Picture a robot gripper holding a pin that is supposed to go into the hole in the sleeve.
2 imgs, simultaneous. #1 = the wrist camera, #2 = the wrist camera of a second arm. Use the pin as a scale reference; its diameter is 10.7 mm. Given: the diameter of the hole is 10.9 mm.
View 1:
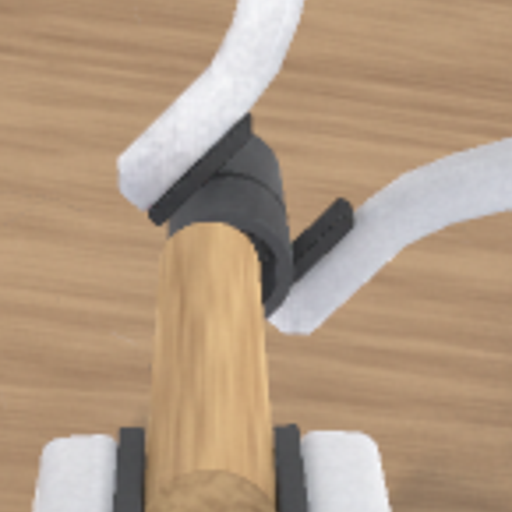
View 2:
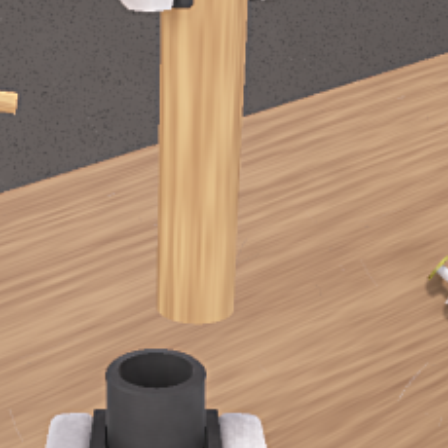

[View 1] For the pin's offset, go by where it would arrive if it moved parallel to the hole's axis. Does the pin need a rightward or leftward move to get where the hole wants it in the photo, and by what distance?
Rightward, 2.3 mm
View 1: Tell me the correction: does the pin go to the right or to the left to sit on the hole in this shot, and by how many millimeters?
To the right, 2.3 millimeters
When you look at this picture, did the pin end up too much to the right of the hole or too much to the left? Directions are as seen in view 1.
left
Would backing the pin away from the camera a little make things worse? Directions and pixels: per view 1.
No
